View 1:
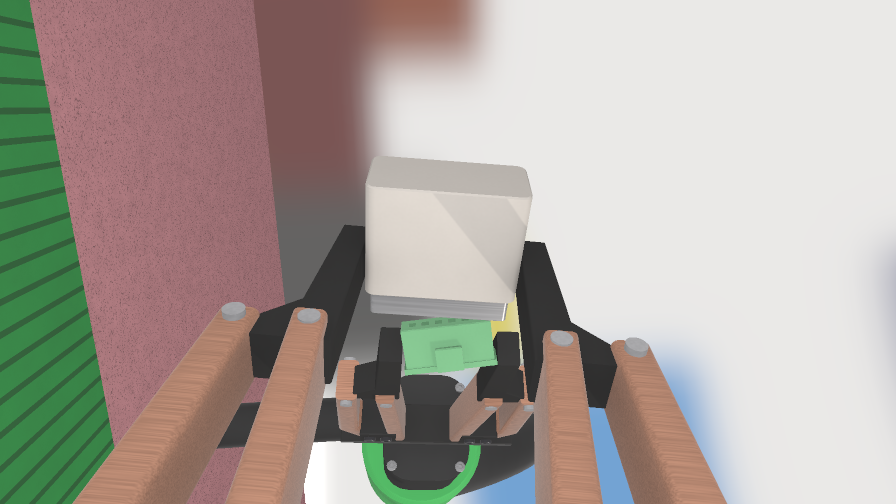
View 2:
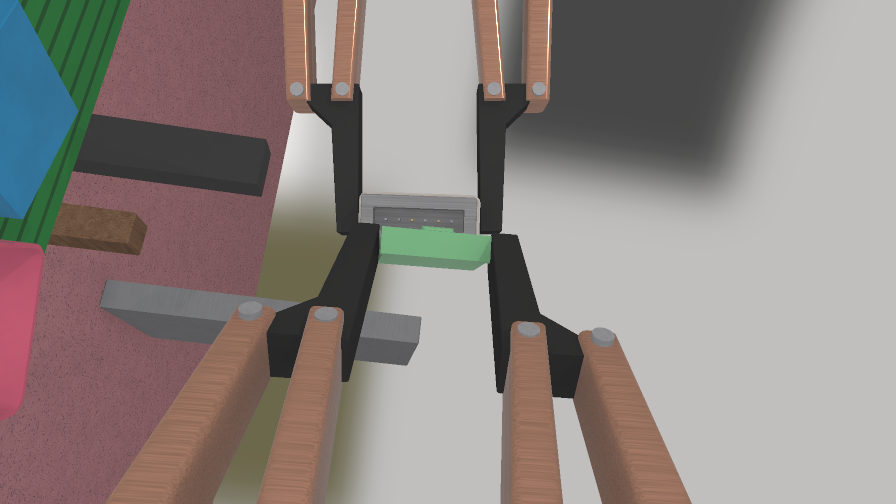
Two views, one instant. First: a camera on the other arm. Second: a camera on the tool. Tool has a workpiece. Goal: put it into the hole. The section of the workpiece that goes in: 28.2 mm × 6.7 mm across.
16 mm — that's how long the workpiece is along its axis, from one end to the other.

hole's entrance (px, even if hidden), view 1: (438, 300)
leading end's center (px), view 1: (445, 321)
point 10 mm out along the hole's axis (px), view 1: (436, 327)
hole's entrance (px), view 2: (418, 219)
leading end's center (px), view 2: (426, 255)
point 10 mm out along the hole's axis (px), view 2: (417, 217)
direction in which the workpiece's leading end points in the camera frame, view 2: [-0.22, 0.20, 0.95]
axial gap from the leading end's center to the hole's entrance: 17 mm
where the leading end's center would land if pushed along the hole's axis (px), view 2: (427, 255)
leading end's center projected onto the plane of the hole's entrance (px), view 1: (449, 278)
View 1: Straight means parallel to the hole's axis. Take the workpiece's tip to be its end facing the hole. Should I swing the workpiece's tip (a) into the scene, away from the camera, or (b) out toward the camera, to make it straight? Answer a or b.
b
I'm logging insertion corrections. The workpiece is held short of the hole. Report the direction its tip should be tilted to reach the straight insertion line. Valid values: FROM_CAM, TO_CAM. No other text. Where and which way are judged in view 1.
TO_CAM
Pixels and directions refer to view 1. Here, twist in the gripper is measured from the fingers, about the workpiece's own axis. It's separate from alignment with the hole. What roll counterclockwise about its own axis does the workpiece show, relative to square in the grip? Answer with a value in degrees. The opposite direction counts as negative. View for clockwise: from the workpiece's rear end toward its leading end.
2
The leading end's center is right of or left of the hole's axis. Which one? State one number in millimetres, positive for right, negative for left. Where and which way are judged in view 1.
3
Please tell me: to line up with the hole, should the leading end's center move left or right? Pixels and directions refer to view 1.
left
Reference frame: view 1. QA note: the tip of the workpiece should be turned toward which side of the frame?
Right
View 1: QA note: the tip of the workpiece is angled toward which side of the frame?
Left
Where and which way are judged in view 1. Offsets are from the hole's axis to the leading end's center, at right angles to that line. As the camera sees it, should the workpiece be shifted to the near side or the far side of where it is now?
the near side
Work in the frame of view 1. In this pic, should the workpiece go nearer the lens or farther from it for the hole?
Nearer
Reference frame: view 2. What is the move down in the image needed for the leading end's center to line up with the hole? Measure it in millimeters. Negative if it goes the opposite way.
-11
